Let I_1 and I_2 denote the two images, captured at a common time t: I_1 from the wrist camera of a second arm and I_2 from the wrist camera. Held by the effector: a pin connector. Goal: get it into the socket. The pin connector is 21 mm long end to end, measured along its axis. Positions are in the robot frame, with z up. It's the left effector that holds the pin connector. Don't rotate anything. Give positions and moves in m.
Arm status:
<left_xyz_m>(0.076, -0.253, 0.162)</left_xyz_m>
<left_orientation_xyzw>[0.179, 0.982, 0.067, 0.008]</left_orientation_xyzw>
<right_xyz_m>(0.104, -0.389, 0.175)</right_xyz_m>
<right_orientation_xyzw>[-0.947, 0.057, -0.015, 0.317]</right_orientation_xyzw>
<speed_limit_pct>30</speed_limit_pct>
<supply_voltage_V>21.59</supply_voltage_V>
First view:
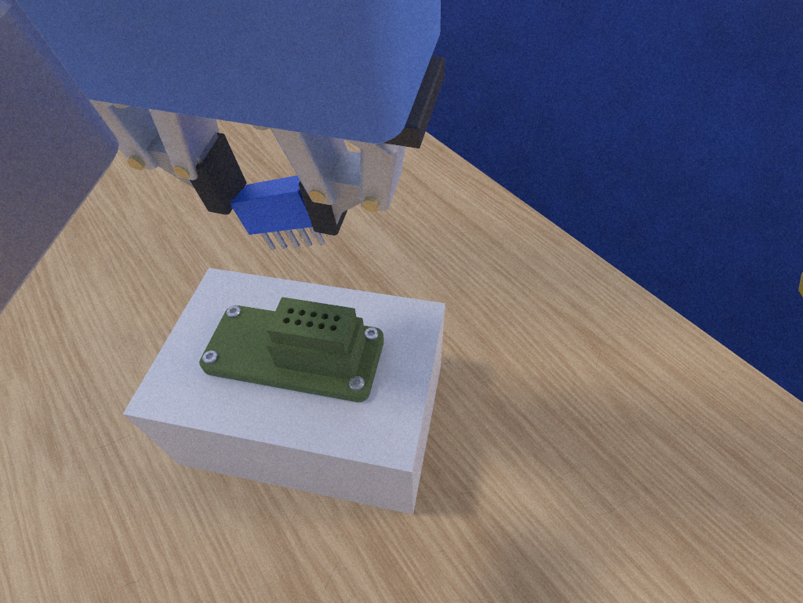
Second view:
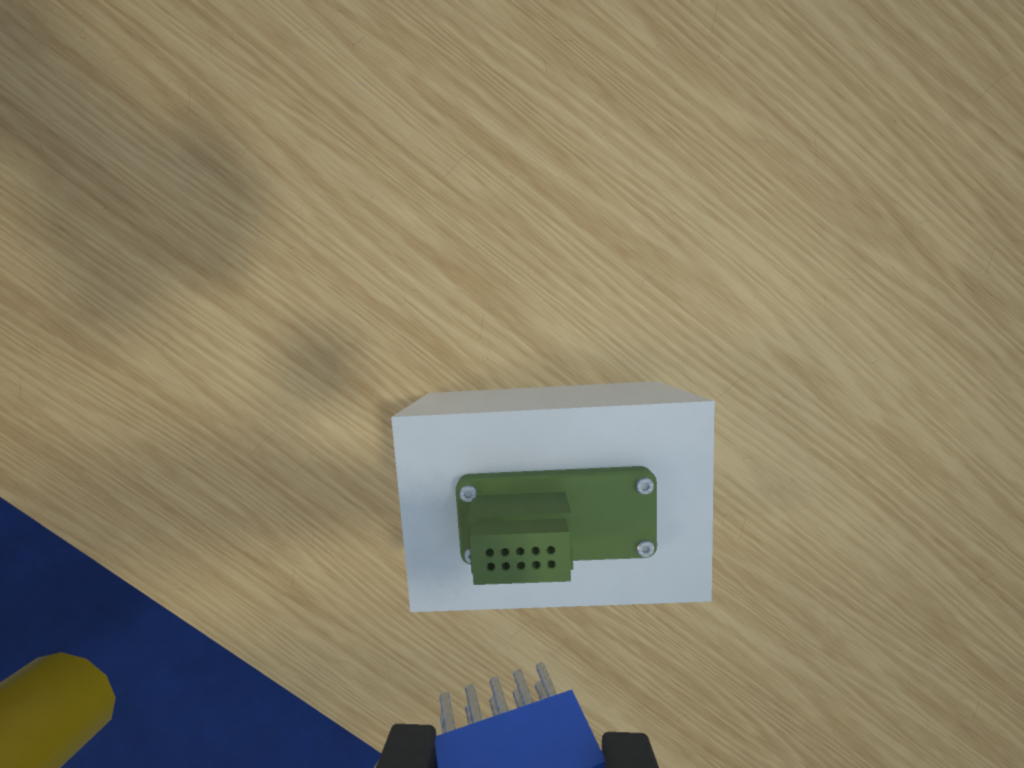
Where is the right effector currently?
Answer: (0.104, -0.389, 0.175)

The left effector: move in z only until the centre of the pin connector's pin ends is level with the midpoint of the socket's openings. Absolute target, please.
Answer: (0.076, -0.253, 0.113)
